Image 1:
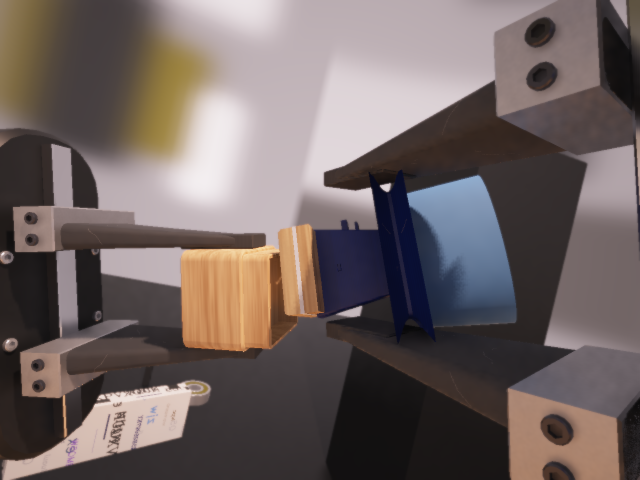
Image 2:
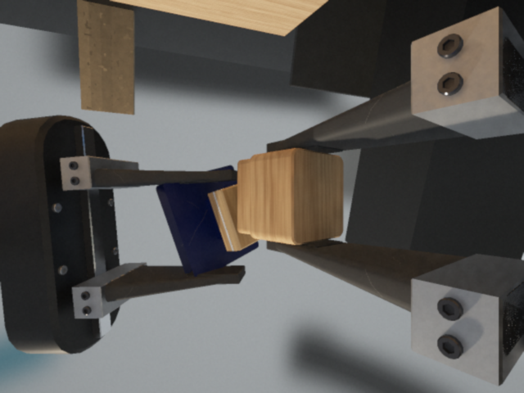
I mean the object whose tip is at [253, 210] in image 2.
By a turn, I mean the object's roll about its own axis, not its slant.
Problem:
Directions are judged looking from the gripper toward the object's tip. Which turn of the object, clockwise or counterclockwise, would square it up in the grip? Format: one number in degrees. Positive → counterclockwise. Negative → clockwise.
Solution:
+12
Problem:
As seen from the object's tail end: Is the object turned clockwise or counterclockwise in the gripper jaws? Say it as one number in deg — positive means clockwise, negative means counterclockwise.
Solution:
+12
